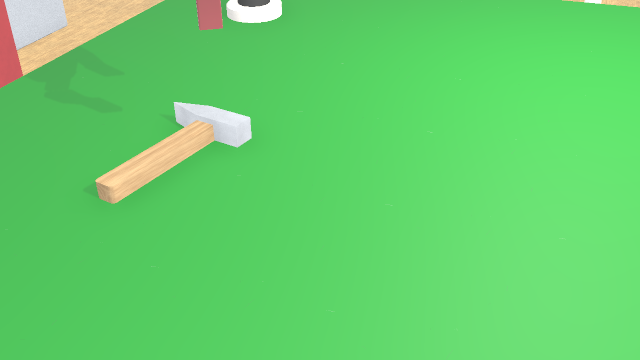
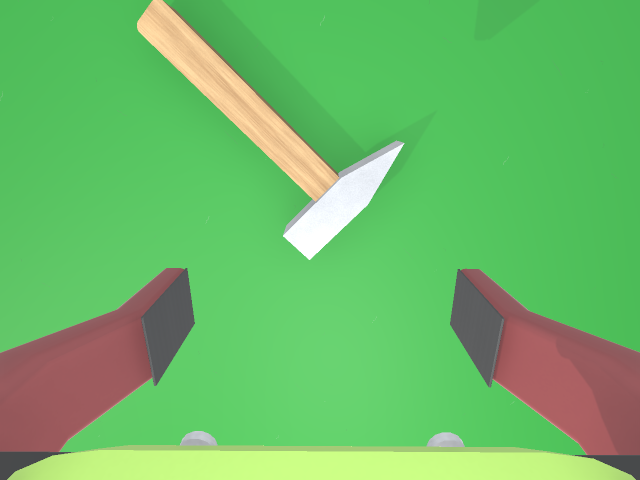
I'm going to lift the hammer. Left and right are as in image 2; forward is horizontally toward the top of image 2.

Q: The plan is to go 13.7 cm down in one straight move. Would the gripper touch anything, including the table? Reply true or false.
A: false
